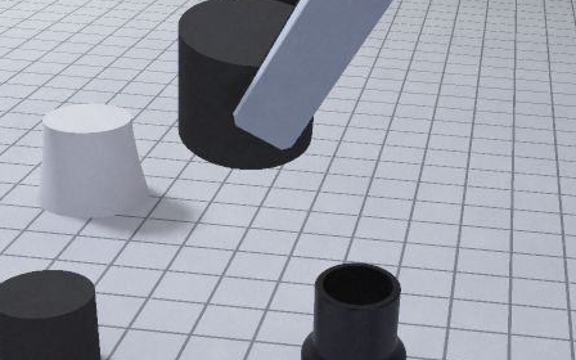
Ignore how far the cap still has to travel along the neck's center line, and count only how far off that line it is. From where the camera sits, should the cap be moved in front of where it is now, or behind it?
behind
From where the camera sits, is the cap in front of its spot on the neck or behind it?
in front
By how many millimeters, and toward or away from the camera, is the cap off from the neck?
6.0 mm toward the camera.
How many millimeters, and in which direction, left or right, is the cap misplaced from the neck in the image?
23.8 mm, left
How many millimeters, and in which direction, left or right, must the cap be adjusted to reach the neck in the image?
23.8 mm, right
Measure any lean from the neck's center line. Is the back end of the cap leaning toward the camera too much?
Yes
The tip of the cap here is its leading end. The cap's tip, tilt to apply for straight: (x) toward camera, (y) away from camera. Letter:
x
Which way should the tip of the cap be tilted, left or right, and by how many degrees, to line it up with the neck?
Right, 3 degrees
